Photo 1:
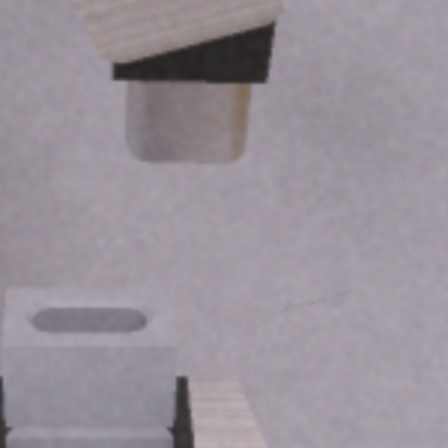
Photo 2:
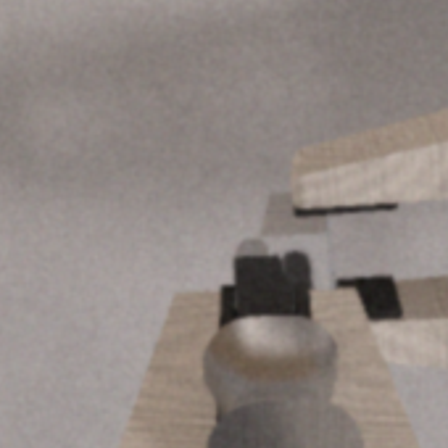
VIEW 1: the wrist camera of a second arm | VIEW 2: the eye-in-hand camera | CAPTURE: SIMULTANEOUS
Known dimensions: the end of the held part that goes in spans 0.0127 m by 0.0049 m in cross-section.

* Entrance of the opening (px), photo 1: [89, 315]
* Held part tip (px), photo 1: [185, 149]
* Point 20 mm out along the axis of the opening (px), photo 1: [89, 154]
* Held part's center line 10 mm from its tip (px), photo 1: [189, 68]
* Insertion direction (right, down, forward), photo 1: [0.00, 0.81, 0.58]
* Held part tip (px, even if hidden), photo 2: [252, 275]
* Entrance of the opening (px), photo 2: [296, 287]
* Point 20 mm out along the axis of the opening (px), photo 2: [289, 340]
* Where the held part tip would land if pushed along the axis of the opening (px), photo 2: [262, 232]
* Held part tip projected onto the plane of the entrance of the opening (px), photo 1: [178, 291]
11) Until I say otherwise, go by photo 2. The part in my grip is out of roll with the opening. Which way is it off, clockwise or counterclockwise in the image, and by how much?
Clockwise, by 4°.
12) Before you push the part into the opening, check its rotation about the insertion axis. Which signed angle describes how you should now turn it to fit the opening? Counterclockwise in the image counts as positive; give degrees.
+4°
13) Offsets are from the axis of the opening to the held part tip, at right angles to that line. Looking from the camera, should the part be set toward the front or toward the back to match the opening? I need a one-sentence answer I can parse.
It should be set toward the back.
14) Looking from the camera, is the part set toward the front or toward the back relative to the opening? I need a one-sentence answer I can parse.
It is set toward the front.
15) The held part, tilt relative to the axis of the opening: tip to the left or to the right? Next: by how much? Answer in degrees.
Left, 9 degrees
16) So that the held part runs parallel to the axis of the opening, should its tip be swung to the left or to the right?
Right
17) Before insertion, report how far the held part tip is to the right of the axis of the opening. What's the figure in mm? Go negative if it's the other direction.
-7.3
